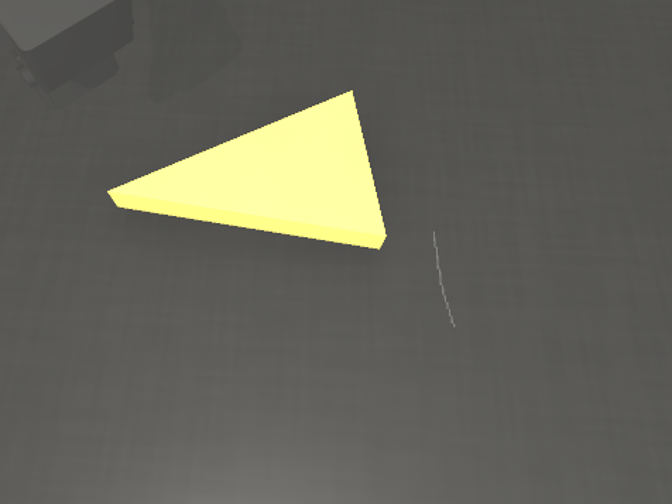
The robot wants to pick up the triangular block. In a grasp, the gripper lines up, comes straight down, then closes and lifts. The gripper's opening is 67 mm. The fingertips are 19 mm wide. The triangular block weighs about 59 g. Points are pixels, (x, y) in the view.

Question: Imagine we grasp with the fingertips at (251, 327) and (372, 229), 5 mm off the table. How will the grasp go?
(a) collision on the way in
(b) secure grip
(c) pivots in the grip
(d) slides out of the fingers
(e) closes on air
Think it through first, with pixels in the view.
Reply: Way in: a finger hits the triangular block at (368, 194).
Answer: a
